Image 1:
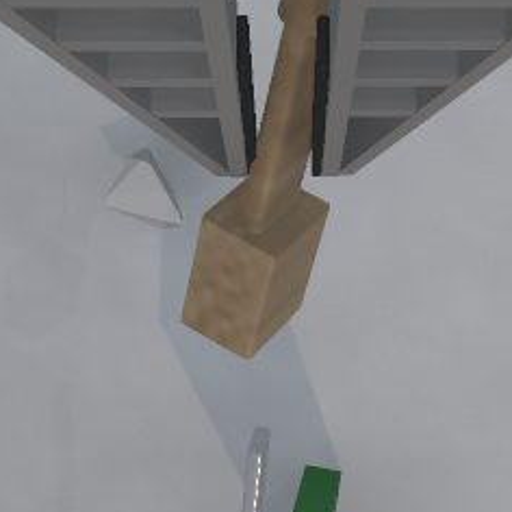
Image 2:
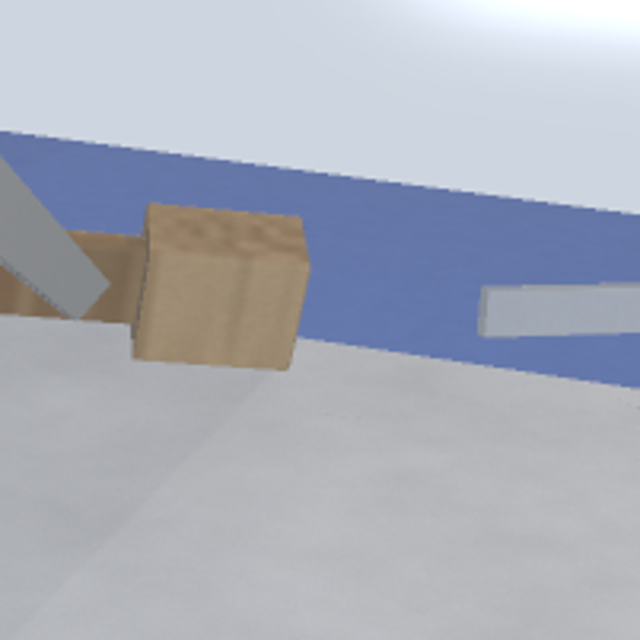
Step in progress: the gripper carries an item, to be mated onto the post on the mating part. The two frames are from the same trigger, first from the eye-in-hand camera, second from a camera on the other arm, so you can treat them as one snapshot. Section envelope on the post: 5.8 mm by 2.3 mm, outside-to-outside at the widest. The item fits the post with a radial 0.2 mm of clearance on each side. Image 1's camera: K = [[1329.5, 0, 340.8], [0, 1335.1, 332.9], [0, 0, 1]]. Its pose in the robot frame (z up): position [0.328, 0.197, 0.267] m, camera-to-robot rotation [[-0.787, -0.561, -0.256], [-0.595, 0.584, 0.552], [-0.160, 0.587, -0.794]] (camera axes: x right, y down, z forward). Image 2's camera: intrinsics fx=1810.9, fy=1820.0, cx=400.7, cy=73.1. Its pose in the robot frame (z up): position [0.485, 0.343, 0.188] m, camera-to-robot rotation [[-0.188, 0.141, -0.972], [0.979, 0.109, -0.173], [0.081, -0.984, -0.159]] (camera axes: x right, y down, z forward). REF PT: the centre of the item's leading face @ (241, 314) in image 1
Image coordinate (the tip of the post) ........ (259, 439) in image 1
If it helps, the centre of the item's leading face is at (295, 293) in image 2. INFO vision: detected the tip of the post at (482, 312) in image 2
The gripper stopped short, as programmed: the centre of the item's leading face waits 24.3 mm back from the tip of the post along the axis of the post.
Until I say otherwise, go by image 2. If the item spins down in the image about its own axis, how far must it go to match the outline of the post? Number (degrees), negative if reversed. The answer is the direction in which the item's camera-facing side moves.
-18
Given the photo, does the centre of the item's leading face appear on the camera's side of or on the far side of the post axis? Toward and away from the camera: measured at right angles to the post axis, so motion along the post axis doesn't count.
camera's side
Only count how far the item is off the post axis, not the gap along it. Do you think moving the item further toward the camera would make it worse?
Yes
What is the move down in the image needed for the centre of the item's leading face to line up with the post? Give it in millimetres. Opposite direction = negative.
3
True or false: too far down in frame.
False
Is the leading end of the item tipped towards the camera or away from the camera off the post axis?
towards
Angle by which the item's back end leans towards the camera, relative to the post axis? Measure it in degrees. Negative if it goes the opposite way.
-6
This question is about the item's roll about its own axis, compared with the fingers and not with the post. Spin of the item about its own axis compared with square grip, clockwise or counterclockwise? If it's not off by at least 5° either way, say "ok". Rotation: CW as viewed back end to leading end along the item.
clockwise
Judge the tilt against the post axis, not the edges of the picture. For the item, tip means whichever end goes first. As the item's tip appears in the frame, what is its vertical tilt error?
Tip tilted down
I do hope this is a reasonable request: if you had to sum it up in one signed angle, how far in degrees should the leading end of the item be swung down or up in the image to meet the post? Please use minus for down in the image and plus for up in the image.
+6°
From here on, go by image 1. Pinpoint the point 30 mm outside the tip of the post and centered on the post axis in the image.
(276, 267)
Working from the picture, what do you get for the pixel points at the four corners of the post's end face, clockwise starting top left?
(255, 425), (271, 428), (262, 454), (246, 451)
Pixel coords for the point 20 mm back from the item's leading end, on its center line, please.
(272, 193)
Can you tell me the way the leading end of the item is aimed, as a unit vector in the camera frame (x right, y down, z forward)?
[-0.23, 0.72, 0.66]
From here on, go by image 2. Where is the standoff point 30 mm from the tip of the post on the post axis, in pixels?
(235, 318)
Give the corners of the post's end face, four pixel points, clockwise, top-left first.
(481, 285), (488, 291), (484, 338), (476, 332)
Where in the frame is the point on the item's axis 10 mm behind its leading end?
(205, 286)
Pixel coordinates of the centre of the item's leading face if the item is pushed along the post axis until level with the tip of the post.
(496, 289)
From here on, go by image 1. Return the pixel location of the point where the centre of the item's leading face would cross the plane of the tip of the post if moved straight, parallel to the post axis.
(230, 452)
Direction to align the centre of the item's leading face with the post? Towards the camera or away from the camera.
away
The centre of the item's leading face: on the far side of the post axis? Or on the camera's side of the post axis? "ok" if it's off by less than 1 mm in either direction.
camera's side
